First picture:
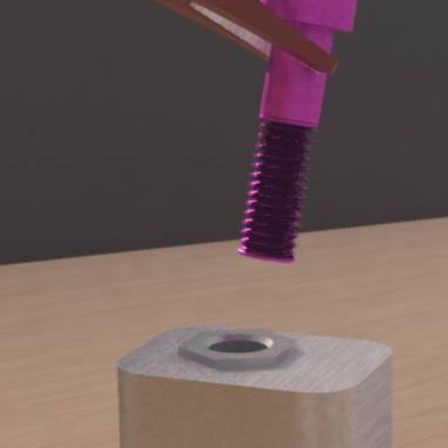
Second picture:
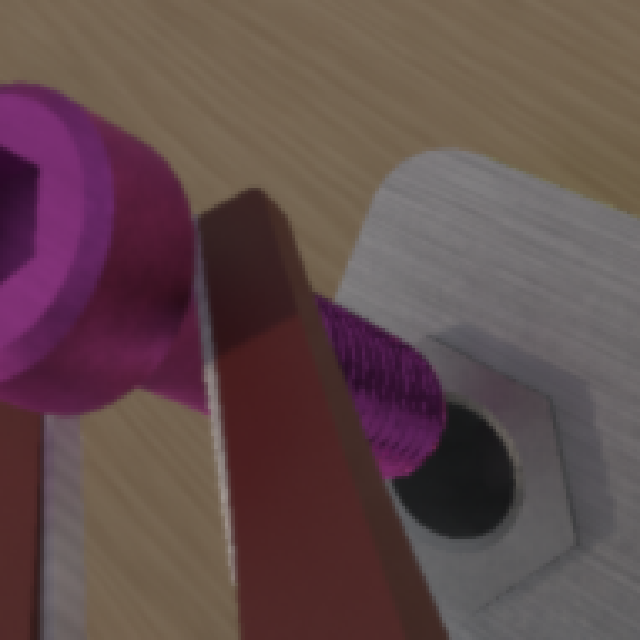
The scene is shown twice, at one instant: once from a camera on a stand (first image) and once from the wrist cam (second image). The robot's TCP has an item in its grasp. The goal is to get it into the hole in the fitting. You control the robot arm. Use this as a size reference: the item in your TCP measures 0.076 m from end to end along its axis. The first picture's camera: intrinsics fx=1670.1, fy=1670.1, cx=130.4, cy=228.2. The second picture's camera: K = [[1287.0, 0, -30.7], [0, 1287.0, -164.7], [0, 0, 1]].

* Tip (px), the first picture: (266, 257)
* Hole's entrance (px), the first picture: (237, 343)
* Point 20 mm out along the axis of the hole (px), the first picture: (236, 271)
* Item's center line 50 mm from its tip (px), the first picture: (296, 71)
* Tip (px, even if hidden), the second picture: (382, 405)
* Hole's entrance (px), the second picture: (446, 470)
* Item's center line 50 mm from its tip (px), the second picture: (151, 300)
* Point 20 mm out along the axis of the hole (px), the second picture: (397, 478)
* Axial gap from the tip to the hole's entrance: 23.5 mm
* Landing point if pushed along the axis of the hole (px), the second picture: (440, 403)
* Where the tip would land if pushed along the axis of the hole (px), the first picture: (267, 342)
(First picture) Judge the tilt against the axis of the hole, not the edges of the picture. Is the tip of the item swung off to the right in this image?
No.
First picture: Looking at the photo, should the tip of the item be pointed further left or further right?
It should be pointed further right.
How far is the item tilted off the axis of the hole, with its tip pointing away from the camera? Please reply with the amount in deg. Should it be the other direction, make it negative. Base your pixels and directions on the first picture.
-6.6
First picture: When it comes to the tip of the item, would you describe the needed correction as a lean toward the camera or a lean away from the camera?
Away
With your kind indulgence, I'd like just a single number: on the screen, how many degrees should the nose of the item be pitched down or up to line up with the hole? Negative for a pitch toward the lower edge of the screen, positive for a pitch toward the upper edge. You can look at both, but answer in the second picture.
+11.4°
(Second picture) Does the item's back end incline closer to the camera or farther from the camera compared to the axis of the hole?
Farther
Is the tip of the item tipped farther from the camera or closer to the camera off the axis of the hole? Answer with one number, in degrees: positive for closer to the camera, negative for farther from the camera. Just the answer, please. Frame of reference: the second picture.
4.3
